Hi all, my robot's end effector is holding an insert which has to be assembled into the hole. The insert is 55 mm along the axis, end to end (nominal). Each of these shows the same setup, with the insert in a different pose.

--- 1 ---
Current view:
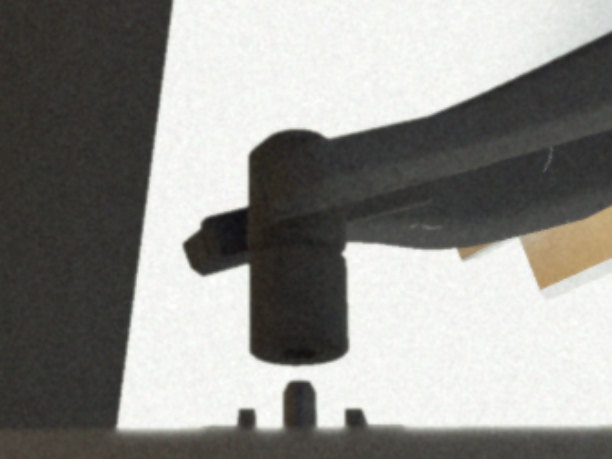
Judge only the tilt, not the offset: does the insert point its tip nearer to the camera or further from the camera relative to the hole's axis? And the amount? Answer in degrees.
0.0 degrees

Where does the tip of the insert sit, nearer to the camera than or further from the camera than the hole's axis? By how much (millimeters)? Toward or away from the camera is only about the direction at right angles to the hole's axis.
0.0 mm

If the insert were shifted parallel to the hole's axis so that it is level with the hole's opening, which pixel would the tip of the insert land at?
(299, 354)

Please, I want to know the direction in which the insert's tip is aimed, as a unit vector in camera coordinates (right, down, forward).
[-0.01, -0.97, 0.25]

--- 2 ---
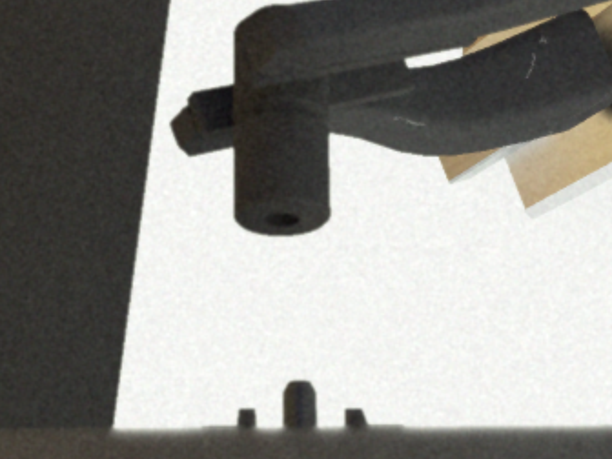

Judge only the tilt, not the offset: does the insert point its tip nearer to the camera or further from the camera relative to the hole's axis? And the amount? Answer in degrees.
0.0 degrees

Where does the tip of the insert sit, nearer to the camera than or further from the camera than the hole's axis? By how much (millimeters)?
further, 0.1 mm

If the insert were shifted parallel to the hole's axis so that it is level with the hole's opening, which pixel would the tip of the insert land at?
(297, 220)

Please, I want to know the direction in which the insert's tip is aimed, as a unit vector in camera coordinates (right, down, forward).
[-0.01, -0.97, 0.25]

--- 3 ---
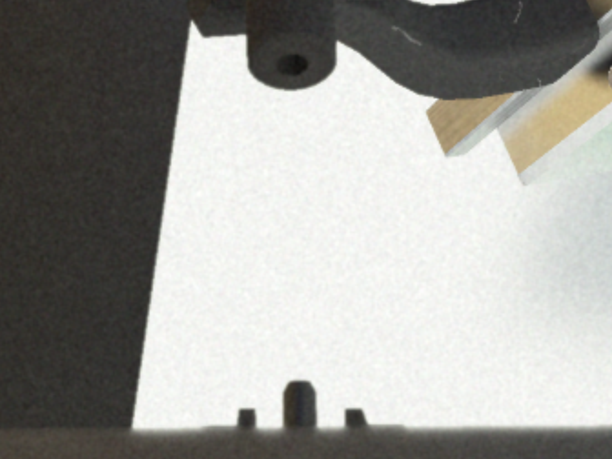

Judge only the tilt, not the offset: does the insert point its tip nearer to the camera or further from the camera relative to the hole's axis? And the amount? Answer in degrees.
nearer, 8.2 degrees

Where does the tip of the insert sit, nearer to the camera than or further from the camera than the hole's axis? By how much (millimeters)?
further, 1.1 mm

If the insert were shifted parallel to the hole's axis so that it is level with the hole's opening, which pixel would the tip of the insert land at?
(290, 70)

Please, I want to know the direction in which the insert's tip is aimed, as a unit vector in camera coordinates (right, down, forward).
[-0.01, -0.97, 0.25]

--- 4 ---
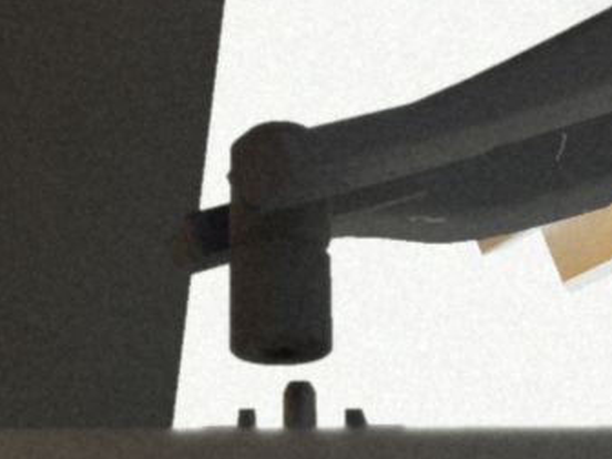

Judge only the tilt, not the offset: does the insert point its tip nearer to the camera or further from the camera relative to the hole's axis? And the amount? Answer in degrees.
0.0 degrees

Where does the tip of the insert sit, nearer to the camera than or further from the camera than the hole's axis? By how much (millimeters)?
further, 4.1 mm

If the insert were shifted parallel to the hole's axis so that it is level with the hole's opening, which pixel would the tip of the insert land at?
(299, 364)

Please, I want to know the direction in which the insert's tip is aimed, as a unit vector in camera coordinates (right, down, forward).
[-0.01, -0.97, 0.25]
